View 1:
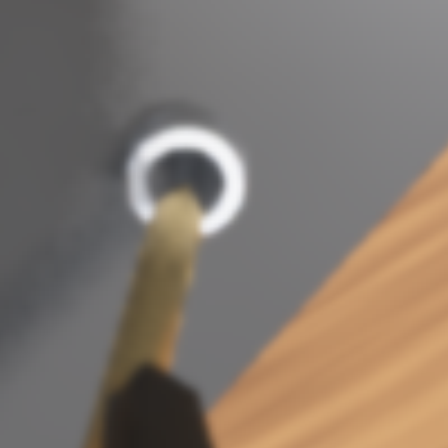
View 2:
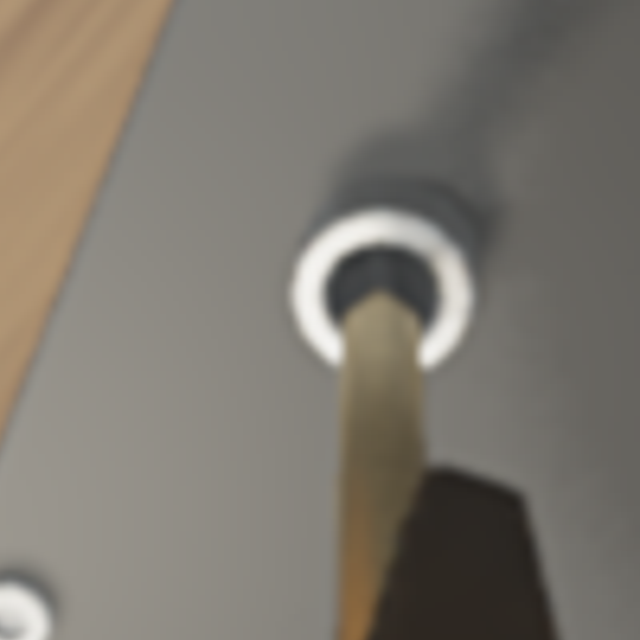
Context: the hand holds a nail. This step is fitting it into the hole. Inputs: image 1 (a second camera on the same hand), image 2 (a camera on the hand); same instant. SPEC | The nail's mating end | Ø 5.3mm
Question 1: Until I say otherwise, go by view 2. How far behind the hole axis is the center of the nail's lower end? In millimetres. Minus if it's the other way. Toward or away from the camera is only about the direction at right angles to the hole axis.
0
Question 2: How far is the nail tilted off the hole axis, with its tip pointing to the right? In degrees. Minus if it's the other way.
-4
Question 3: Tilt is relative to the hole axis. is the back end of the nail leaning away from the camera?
no
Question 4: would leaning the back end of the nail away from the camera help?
yes
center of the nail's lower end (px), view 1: [185, 187]
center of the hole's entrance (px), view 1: [185, 184]
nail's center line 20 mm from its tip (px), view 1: [162, 275]
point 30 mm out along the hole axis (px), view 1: [179, 313]
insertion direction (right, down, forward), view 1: [0.05, -0.31, 0.95]
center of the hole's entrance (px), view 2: [381, 298]
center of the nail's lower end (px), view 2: [380, 296]
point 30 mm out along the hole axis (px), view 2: [344, 508]
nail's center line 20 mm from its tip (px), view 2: [382, 410]
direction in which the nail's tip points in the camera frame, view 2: [-0.03, -0.25, 0.97]
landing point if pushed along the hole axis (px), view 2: [380, 294]
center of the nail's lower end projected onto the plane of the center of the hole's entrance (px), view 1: [185, 186]
